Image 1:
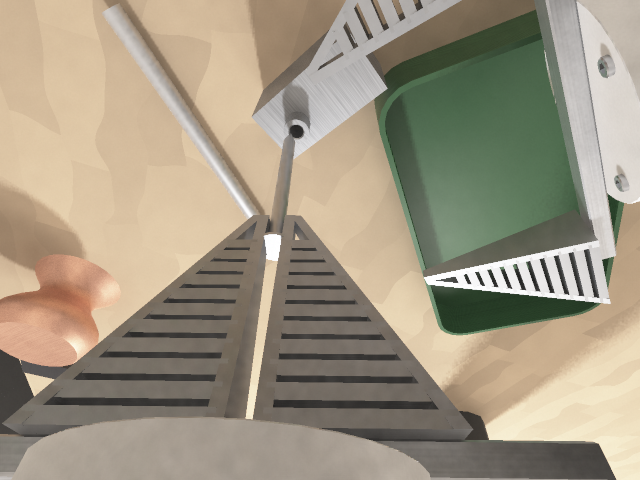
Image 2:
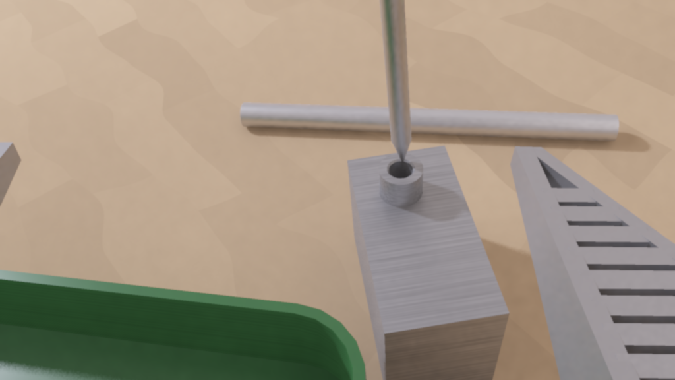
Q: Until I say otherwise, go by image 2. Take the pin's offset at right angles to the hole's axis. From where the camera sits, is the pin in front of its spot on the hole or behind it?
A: behind

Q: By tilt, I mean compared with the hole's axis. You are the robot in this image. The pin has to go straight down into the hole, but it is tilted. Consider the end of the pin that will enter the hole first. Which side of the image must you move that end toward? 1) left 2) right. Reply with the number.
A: 1

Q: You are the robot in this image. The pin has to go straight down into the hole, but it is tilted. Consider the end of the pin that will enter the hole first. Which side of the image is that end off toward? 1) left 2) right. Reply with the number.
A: 2

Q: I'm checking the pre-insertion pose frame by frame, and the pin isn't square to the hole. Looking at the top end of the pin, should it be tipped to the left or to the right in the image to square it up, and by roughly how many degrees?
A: To the right, about 3°
